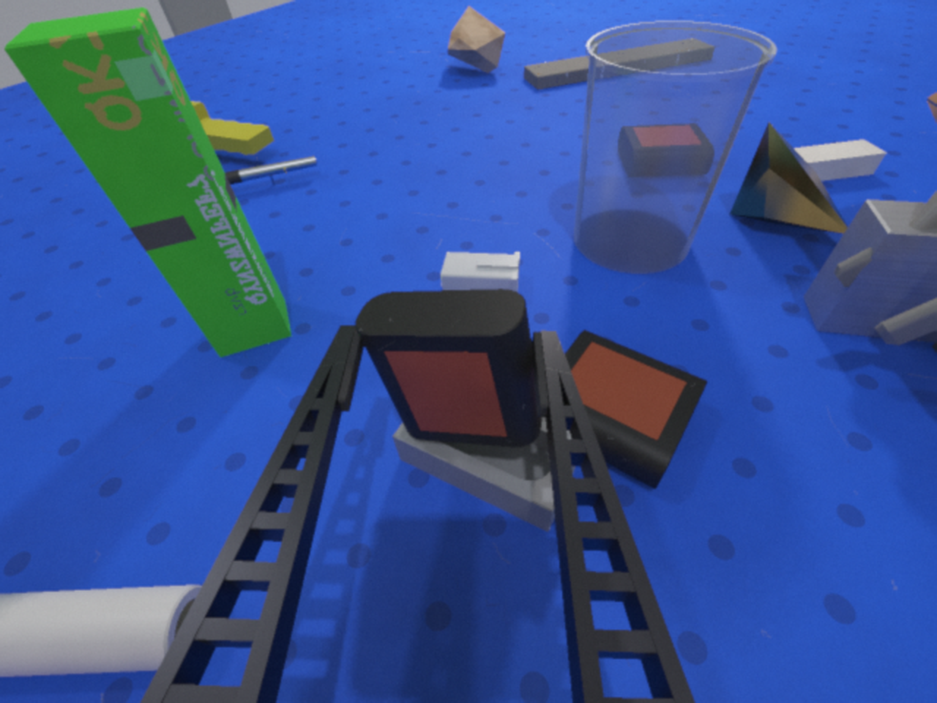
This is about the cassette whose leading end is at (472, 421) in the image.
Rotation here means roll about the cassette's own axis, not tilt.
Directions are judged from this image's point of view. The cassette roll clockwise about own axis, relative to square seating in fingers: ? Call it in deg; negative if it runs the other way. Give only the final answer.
11
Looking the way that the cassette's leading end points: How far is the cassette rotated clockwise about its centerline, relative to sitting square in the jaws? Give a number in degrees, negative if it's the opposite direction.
11
